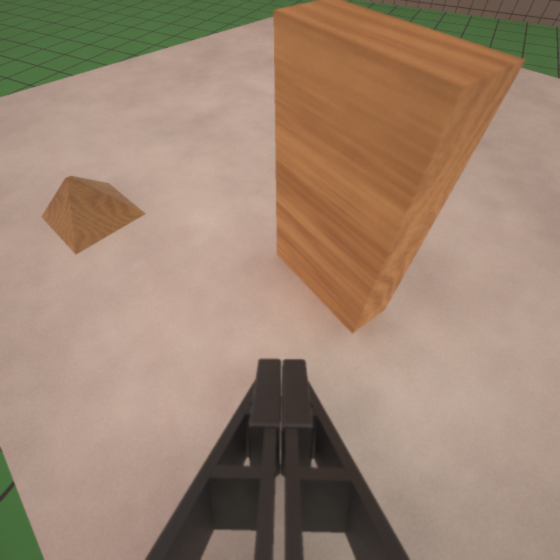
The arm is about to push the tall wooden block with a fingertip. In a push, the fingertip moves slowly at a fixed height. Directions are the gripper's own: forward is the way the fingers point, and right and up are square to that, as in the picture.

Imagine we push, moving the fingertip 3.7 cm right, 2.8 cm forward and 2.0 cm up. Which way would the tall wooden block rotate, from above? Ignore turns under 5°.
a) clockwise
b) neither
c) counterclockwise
c

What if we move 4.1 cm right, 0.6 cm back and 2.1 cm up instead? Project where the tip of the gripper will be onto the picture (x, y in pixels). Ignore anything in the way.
(413, 337)
